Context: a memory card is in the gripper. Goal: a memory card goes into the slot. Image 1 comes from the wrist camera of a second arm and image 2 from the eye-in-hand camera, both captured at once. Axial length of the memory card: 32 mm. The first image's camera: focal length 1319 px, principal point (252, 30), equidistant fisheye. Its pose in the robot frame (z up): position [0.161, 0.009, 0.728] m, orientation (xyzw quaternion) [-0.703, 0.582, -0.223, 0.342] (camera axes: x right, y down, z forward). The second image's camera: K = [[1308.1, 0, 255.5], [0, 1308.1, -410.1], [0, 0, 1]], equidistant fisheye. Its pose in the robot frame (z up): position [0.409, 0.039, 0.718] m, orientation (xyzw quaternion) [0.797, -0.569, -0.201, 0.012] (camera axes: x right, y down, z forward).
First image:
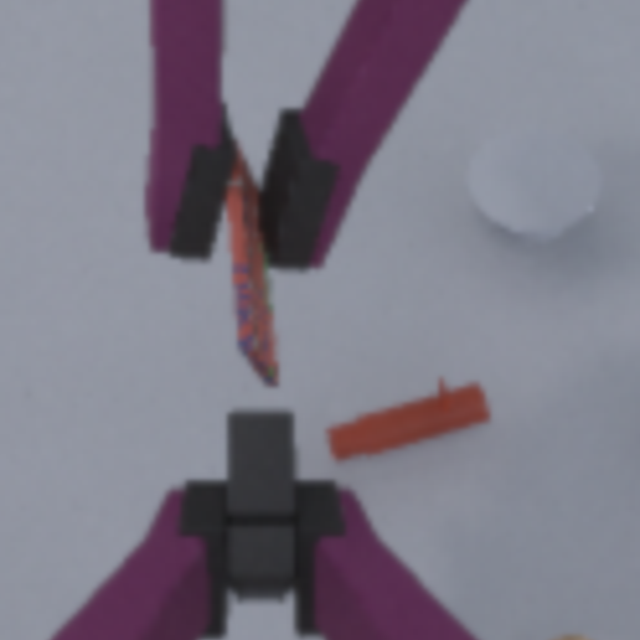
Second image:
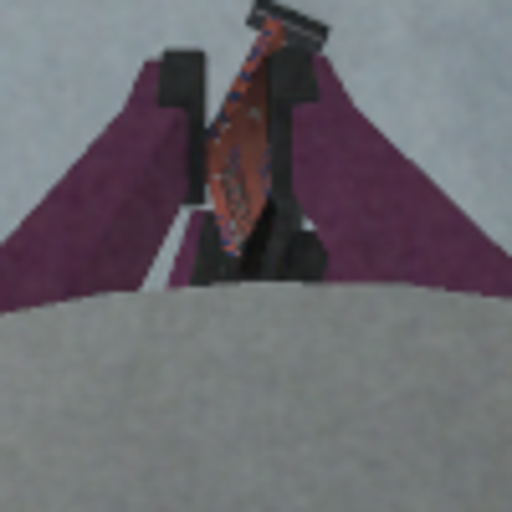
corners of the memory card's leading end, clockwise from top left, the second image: (285, 132), (297, 136), (238, 257), (225, 253)
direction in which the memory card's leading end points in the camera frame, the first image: [0.08, 0.87, -0.49]
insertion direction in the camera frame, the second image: [0.02, 0.81, 0.58]

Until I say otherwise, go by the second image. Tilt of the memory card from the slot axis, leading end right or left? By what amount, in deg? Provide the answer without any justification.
4.3 deg right

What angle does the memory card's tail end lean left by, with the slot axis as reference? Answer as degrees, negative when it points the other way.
+4.3

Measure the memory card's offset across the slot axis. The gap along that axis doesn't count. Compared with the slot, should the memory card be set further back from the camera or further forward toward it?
Further back
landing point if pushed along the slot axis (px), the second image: (263, 218)
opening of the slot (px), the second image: (266, 208)
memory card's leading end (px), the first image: (260, 369)
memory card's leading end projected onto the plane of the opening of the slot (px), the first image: (260, 429)

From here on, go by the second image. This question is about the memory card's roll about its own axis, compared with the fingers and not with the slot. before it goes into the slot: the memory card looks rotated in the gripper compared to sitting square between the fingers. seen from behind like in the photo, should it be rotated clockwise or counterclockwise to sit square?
counterclockwise

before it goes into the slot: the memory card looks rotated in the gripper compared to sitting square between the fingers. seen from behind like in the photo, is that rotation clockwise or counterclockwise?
clockwise

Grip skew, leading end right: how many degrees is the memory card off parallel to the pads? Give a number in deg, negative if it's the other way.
+5.5
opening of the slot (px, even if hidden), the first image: (260, 432)
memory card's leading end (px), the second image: (262, 193)
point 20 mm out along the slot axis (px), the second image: (265, 148)
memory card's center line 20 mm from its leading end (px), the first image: (249, 241)
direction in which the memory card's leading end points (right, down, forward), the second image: [0.09, 0.83, 0.55]

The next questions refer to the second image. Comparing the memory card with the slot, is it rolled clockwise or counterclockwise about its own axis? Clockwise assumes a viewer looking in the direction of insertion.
clockwise

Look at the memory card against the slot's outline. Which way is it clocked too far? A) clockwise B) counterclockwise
A
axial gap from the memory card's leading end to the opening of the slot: 9 mm
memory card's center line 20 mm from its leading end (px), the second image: (250, 126)

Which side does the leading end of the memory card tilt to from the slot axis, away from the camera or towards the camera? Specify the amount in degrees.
2.0 deg towards
